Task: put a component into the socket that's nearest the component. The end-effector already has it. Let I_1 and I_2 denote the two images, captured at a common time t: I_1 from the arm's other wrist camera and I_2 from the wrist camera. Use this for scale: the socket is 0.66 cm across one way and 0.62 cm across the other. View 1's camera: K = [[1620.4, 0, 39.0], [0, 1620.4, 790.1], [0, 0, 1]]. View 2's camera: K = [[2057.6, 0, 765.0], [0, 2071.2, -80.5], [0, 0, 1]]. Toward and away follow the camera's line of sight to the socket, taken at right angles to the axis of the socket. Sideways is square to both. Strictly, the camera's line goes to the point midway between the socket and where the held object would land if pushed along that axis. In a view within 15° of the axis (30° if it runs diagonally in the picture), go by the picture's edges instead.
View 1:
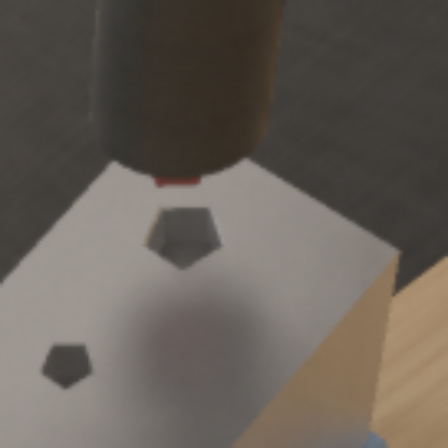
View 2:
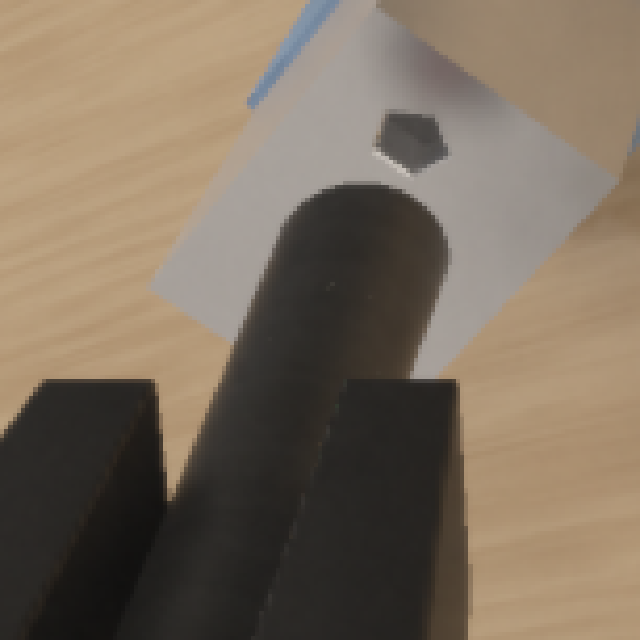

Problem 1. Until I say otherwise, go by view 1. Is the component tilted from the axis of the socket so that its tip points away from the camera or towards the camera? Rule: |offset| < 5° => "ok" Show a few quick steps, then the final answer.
If it were straight, the component would be seen about 38° from end-on
It's seen about 46° from end-on
Its rear end leans 46 - 38 = 8° away from the camera, so its tip points towards the camera
So: Towards
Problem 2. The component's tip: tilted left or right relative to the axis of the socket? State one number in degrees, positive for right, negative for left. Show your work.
Tip at (175, 164)
10 mm back along its center line: (184, 61)
If it were straight, that would be at (171, 74)
The difference has a component of 14.1 px right
At about 13.59 px/mm, that's 14.1 / 13.59 = 1.0 mm
Its rear end leans asin(1.0 / 10) = 6° that way, so its tip points left
So: -6
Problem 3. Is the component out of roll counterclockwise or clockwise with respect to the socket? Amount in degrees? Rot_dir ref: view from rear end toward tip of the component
Clockwise, 28°
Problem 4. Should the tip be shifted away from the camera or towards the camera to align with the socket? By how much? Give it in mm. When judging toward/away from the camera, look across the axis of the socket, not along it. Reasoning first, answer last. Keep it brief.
View 1: tip at (175, 164), socket at (184, 233)
View 2: tip at (373, 227), socket at (410, 143)
Let g be the gap along the axis, d the offset away from view 1's camera, and s the offset to the right in view 1
s ≈ -0.5 mm
In view 1 it looks 5.3 mm out along the axis: 0.59 g + 0.81 d = 5.3
In view 2 it looks 7.4 mm out along the axis: 0.59 g - 0.72 d - 0.37 s = 7.4
Solving: g = 10.7 mm, d = -1.3 mm
So: Away, 1.3 mm
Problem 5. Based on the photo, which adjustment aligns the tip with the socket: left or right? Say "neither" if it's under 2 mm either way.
neither
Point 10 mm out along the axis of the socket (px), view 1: (181, 156)
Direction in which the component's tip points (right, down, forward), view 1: [0.00, 0.41, 0.91]
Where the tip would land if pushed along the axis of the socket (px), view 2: (406, 156)
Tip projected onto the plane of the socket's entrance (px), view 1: (178, 247)
